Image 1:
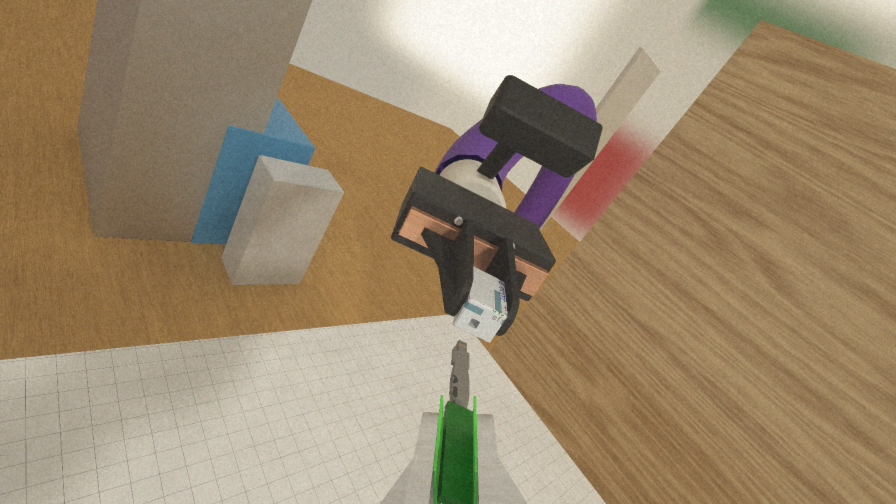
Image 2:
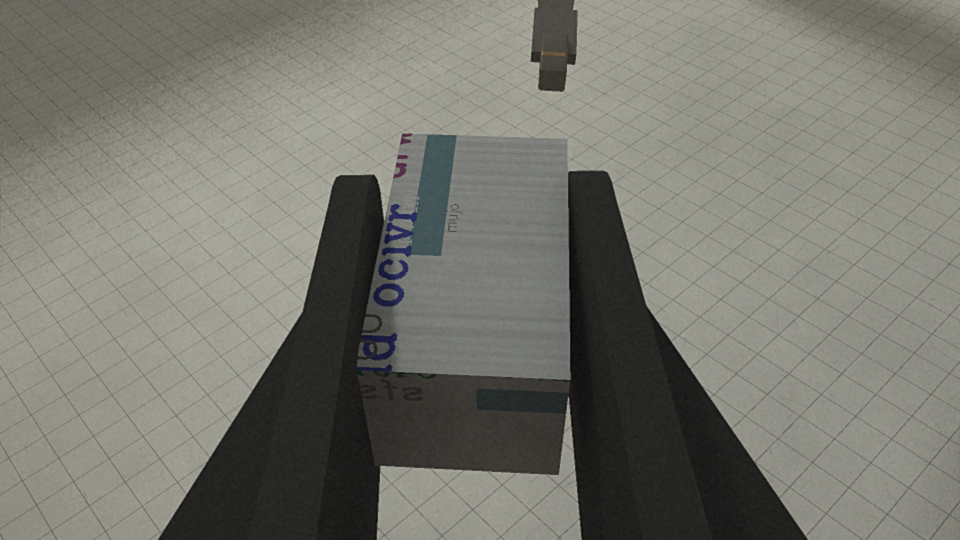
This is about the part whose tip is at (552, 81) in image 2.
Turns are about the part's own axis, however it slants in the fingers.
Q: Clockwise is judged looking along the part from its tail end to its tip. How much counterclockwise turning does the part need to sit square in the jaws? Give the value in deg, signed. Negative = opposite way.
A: 26

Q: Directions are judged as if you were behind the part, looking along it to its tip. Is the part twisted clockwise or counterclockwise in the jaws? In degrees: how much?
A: Clockwise, 26 degrees

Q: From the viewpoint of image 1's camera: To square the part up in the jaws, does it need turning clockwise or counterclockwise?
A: Counterclockwise

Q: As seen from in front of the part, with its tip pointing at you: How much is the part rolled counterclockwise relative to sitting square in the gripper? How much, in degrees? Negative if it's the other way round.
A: 26
